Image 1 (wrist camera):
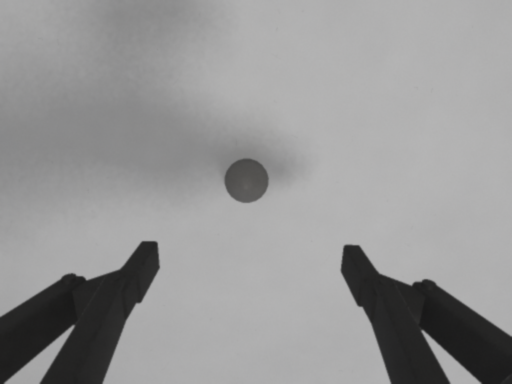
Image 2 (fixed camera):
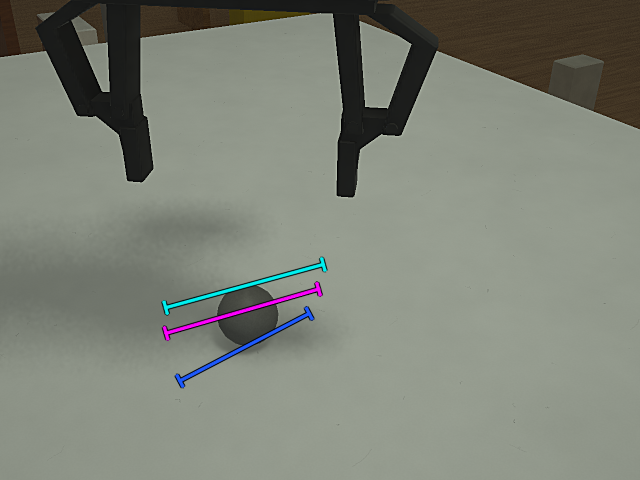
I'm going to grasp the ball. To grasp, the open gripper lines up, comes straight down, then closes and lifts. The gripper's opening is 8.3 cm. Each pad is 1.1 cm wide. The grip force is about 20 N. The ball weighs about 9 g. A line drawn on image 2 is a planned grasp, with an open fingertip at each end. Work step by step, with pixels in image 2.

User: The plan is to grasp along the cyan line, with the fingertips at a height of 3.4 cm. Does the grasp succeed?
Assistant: Open fingertips: (165, 307) and (323, 264)
Way in: clear.
Between the pads: nothing. They close 0.4 cm short of it.
Answer: No.
